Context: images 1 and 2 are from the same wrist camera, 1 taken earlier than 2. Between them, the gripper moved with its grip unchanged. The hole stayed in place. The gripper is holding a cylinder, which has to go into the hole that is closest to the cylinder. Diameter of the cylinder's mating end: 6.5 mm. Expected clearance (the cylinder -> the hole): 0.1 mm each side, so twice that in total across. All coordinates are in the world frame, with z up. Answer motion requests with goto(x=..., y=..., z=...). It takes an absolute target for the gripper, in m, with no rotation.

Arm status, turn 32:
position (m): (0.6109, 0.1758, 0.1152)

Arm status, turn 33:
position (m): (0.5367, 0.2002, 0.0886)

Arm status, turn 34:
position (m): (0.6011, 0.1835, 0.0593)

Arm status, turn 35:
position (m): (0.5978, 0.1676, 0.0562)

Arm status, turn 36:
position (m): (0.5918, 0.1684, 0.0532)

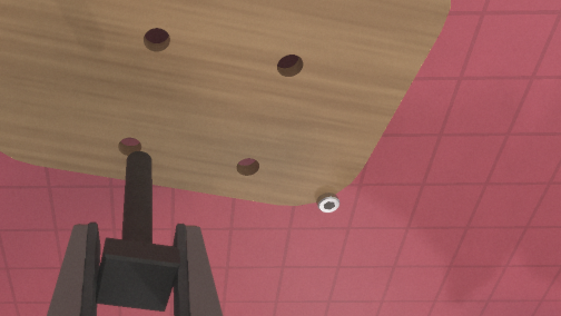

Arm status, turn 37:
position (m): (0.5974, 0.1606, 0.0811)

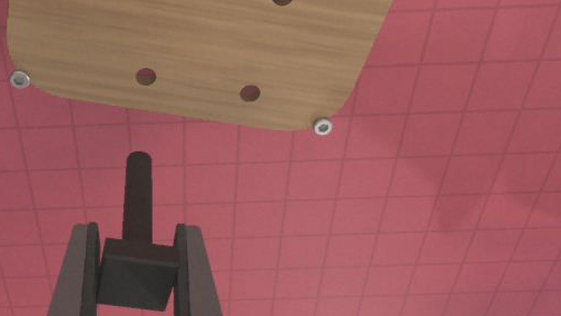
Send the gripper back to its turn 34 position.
goto(x=0.6011, y=0.1835, z=0.0593)
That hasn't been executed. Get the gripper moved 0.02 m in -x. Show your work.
Now at (0.5974, 0.1606, 0.0811)
Move by (-0.0200, 0.0000, 0.0000)
x: 0.5974 - 0.0200 = 0.5774
y: 0.1606 + 0.0000 = 0.1606
z: 0.0811 + 0.0000 = 0.0811
Answer: goto(x=0.5774, y=0.1606, z=0.0811)
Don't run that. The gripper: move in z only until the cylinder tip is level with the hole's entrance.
goto(x=0.5974, y=0.1606, z=0.0393)
